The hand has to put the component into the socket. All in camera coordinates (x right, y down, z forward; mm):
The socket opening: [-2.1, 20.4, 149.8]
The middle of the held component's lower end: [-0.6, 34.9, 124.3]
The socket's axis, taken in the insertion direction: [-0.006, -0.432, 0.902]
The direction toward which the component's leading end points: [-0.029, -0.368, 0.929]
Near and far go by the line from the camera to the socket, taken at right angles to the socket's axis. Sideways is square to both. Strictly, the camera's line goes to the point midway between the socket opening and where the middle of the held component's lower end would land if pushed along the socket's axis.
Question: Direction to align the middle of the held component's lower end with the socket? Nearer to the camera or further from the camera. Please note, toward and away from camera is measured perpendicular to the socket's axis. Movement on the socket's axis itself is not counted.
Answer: Nearer
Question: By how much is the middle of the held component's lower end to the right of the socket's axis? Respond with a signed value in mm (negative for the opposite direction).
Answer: 1.3
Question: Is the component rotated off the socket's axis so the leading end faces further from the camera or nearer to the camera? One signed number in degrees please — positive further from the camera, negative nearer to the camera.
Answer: 4
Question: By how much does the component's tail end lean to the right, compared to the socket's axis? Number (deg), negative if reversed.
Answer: 1
